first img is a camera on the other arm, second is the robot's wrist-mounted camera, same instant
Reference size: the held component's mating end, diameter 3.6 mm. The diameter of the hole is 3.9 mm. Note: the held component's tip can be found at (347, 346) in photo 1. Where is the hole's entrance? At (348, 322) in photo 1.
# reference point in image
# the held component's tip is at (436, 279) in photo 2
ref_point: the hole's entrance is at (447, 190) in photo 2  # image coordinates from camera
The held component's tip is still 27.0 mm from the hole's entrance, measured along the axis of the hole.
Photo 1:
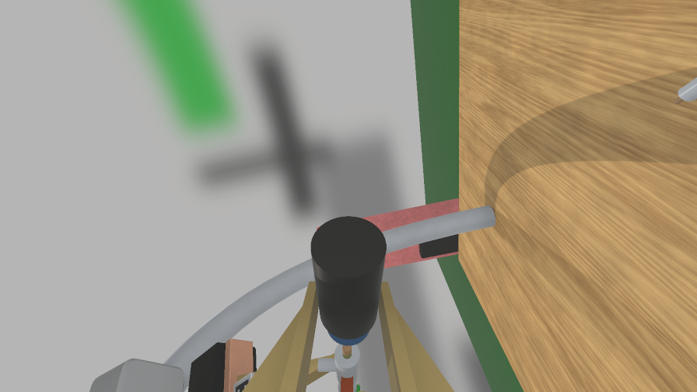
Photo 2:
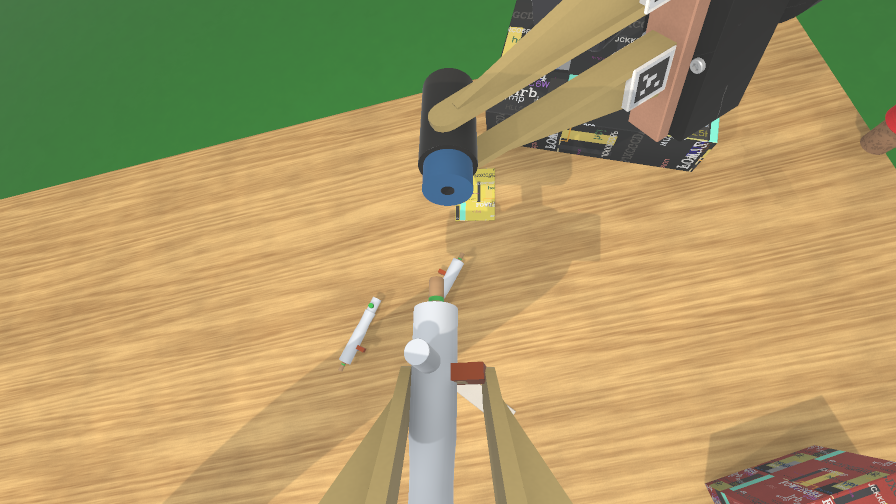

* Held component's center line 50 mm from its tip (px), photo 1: (347, 384)
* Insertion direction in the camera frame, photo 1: [0.00, -0.72, -0.69]
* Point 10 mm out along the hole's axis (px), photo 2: (447, 221)
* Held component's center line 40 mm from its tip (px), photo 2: (431, 466)
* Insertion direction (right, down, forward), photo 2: [0.01, -0.87, 0.49]
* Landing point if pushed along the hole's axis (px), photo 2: (438, 190)
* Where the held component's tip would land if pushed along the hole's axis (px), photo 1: (346, 315)
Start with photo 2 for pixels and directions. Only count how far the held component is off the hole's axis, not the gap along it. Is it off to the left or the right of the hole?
left
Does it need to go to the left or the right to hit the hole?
right
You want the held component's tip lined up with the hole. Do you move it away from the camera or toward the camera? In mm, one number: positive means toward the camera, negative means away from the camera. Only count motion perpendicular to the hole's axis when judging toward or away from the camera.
0.1
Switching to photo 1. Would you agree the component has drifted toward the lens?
No
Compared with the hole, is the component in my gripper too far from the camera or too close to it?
It's too far from the camera.
